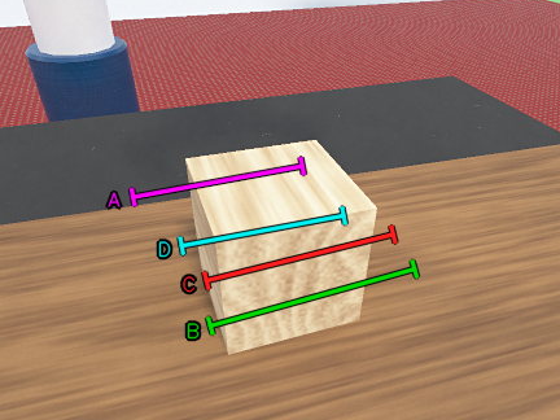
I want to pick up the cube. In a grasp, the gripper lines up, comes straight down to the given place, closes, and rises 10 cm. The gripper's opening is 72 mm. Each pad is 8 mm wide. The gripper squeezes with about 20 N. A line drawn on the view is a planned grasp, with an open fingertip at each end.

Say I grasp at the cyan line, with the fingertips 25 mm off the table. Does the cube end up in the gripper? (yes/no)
yes
